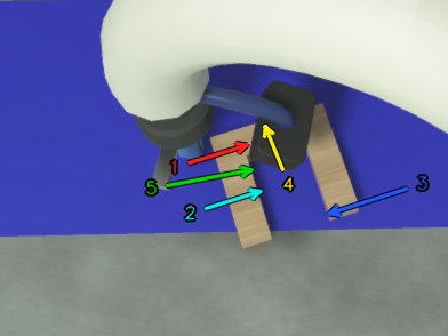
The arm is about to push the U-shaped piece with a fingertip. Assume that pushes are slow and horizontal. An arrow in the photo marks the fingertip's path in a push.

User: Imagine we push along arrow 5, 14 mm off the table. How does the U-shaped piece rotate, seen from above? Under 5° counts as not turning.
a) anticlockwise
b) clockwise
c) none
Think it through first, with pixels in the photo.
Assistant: The push goes from (167, 185) to (251, 170).
In the photo, it goes mostly right.
The center of mass is at (280, 166).
The push's line passes through the center of mass.
Pushing right, through the center of mass, slides it with almost no turn.
Answer: c
